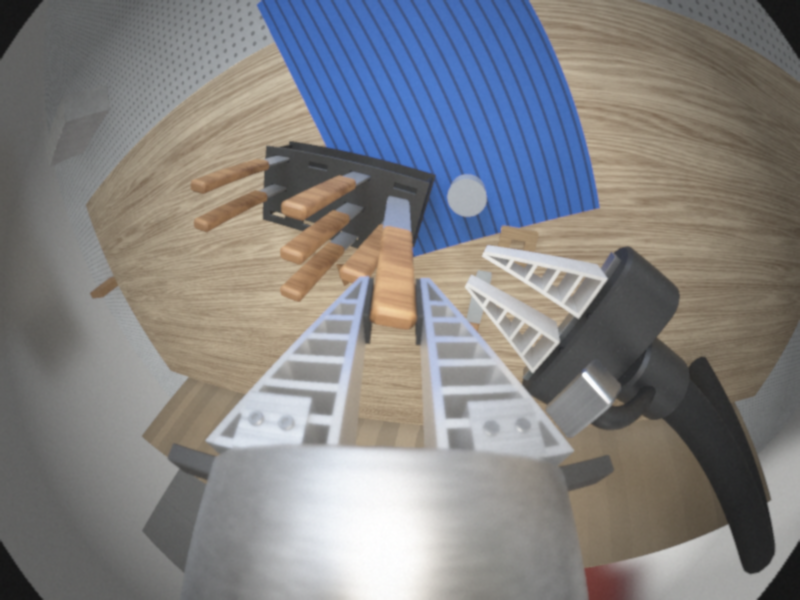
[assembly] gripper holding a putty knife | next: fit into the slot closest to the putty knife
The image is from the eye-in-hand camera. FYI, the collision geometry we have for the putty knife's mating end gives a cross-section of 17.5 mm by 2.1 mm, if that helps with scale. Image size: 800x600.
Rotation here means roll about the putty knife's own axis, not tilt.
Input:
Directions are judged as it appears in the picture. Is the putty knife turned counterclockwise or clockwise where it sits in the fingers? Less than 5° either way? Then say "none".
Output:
clockwise
